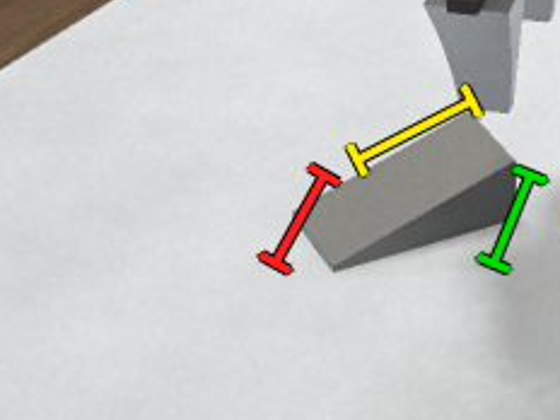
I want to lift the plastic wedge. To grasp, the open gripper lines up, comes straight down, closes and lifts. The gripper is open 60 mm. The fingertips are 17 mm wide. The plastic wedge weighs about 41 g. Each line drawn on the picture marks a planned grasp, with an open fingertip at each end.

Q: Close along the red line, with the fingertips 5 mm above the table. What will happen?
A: It slips out as the fingers close.
